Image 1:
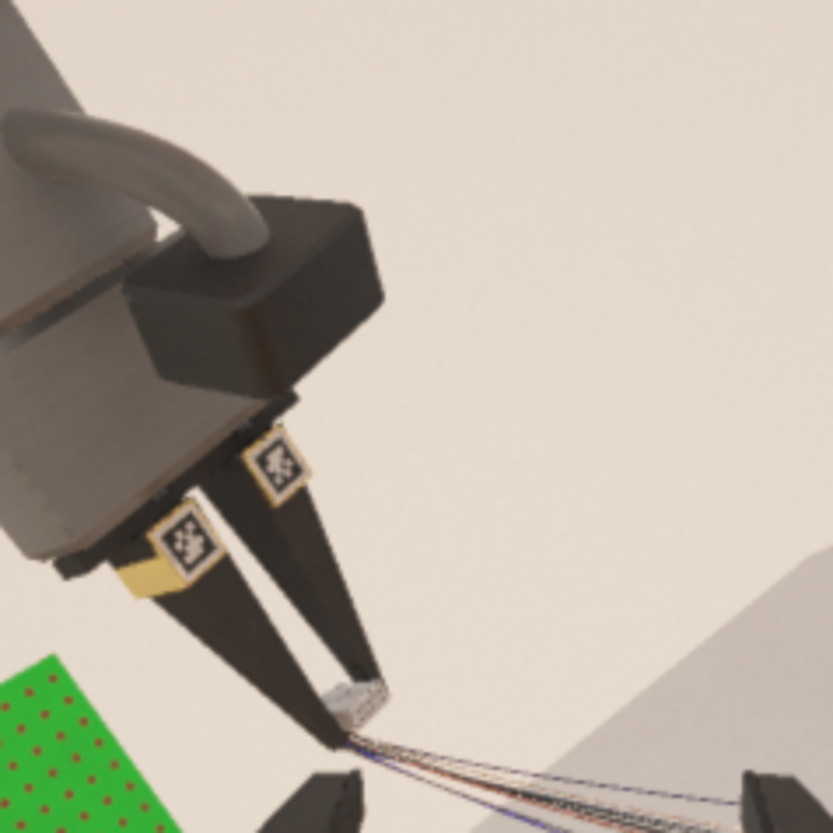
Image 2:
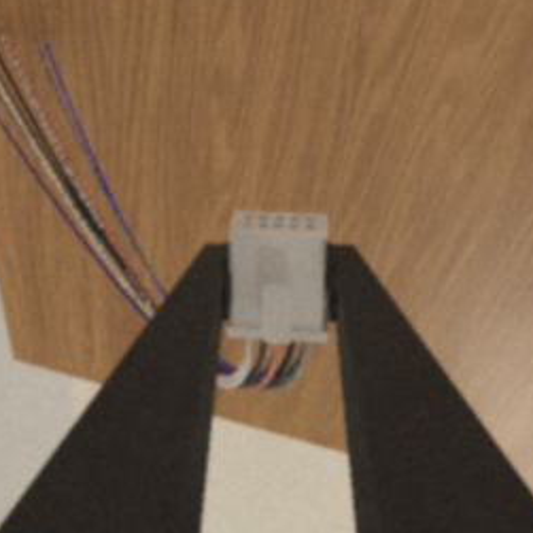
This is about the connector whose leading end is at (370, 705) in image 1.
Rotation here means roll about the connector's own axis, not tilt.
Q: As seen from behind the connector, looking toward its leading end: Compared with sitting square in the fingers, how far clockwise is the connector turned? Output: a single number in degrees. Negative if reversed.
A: -4

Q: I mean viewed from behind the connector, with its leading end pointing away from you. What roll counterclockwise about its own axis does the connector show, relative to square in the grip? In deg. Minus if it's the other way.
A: 4

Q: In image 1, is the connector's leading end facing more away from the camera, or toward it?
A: Toward
